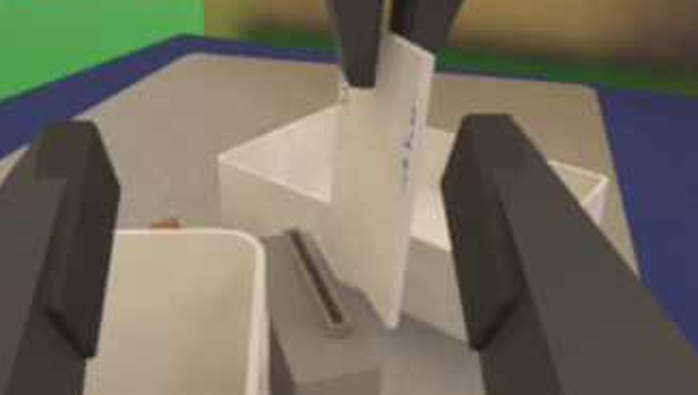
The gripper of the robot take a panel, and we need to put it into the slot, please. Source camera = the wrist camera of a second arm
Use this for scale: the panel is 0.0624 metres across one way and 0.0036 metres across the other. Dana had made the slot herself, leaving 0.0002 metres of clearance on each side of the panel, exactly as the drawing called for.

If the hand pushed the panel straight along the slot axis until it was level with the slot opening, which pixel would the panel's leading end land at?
(358, 279)

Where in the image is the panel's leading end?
(358, 275)

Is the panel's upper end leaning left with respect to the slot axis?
no

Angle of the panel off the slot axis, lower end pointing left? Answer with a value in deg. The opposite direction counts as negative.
4

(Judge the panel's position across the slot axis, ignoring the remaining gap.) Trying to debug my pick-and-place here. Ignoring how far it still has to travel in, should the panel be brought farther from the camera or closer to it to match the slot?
Farther

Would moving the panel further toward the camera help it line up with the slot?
No

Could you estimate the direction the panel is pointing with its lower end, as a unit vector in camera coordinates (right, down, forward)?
[-0.05, 0.92, 0.39]

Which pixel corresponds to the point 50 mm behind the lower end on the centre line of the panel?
(371, 152)

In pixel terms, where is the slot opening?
(313, 270)

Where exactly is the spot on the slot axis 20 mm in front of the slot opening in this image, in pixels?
(313, 225)

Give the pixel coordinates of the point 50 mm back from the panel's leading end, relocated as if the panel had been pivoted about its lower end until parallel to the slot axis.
(362, 153)

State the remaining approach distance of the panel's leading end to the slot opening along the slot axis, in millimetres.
2.0 mm

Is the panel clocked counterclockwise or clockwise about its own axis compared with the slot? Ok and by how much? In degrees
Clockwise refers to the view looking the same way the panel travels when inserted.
counterclockwise, 1 deg

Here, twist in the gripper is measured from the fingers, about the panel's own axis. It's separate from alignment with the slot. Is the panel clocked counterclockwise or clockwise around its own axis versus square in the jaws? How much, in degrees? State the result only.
counterclockwise, 11 deg

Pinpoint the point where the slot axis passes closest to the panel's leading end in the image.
(313, 266)

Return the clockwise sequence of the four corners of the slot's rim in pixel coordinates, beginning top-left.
(288, 230), (297, 229), (345, 320), (333, 322)
